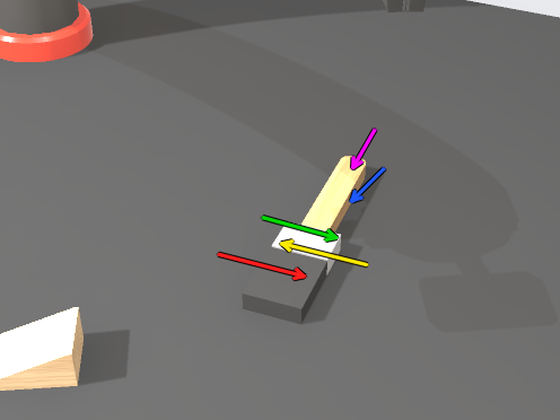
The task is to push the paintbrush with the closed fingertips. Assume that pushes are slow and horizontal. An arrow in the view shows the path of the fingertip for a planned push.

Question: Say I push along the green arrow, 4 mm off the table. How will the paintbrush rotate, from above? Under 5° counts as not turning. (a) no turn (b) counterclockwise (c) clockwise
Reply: c
